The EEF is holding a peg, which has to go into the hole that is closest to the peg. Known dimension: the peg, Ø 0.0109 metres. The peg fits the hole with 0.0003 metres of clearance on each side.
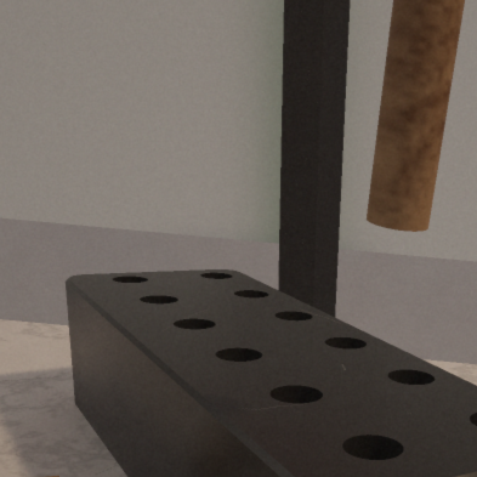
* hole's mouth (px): (373, 446)
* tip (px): (397, 223)
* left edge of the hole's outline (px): (342, 444)
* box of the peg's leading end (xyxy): [366, 215, 428, 231]
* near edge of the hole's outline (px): (372, 459)
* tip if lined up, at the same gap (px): (388, 226)
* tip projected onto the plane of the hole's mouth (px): (381, 436)
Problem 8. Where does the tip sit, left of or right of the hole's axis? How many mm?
right, 1.5 mm
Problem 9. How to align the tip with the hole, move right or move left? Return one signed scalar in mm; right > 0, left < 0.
-1.5
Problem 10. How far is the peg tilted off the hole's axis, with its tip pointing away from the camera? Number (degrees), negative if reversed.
5
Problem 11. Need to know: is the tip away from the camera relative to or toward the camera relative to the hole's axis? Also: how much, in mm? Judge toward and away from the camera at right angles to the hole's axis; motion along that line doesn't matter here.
away, 5.1 mm
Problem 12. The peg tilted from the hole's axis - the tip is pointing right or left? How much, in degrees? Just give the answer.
left, 4 degrees
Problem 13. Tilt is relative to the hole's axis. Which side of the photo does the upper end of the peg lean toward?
The right.
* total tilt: 7 degrees
